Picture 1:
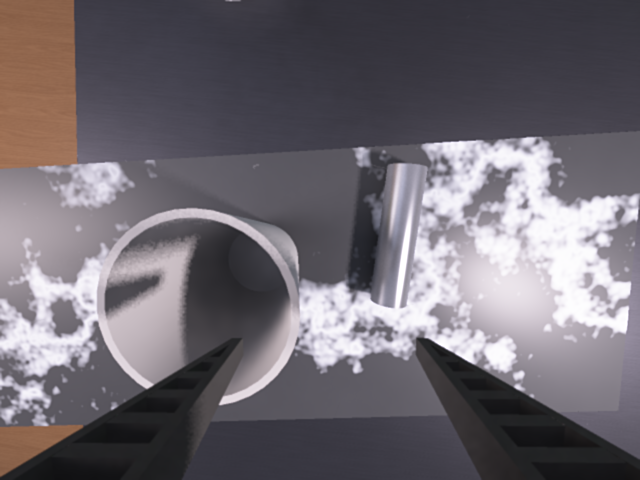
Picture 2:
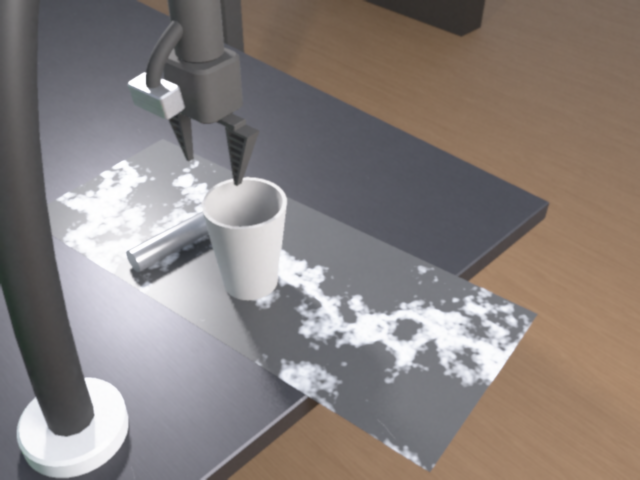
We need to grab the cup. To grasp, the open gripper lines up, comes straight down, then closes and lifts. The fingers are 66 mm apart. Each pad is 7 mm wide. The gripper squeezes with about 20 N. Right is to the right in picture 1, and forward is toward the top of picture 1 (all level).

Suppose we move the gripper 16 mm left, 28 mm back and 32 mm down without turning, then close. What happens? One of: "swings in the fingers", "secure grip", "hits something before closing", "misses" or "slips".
hits something before closing

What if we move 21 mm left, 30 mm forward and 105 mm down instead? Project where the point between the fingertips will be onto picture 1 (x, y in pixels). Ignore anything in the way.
[299, 236]

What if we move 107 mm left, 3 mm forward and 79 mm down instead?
[172, 280]

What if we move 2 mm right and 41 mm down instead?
[332, 306]

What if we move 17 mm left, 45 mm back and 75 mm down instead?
[303, 350]

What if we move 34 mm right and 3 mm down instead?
[415, 343]

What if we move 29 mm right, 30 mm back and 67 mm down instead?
[373, 337]

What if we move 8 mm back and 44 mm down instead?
[328, 318]
